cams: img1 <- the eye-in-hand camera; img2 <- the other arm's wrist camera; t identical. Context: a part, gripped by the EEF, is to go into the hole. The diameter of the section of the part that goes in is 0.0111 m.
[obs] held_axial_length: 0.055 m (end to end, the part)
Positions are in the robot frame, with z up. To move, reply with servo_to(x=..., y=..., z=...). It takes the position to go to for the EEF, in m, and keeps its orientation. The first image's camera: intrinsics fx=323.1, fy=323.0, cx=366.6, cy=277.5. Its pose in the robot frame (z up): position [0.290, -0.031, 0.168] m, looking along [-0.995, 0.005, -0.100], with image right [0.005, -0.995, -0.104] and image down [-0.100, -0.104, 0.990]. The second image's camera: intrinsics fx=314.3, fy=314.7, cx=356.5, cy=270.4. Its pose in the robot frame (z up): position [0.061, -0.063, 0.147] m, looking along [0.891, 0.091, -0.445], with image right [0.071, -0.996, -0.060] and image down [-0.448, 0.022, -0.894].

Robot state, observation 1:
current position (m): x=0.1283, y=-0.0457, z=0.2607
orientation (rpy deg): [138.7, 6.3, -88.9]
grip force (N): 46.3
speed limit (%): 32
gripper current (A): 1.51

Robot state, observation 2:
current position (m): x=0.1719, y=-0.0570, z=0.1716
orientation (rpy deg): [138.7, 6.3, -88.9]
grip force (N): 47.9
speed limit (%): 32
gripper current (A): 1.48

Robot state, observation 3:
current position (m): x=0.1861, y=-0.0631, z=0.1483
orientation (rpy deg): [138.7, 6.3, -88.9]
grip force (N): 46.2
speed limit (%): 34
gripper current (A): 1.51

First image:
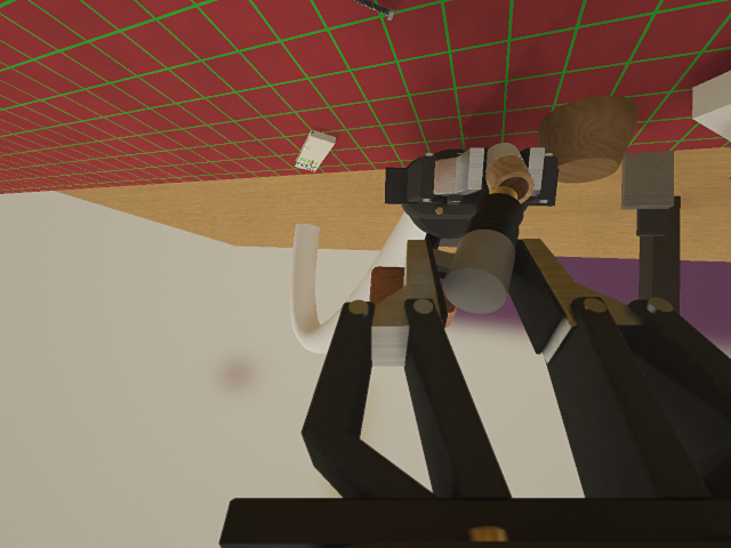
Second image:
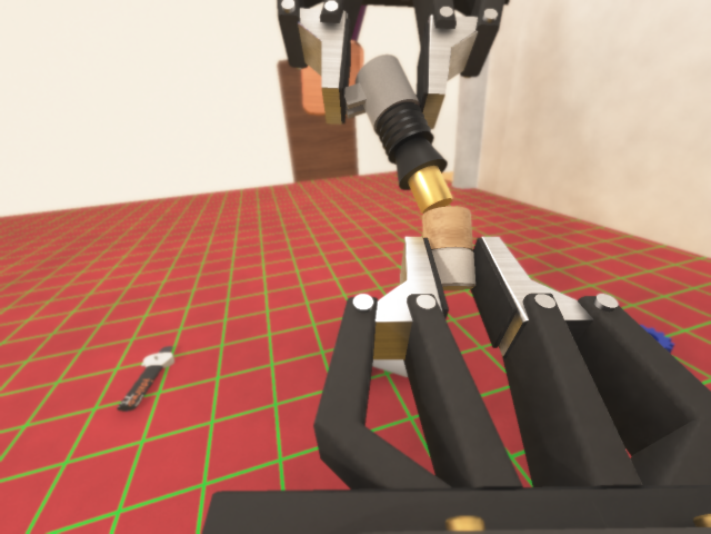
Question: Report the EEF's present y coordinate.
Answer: -0.0631 m
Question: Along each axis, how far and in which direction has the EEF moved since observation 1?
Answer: x=0.0578, y=-0.0174, z=-0.1124
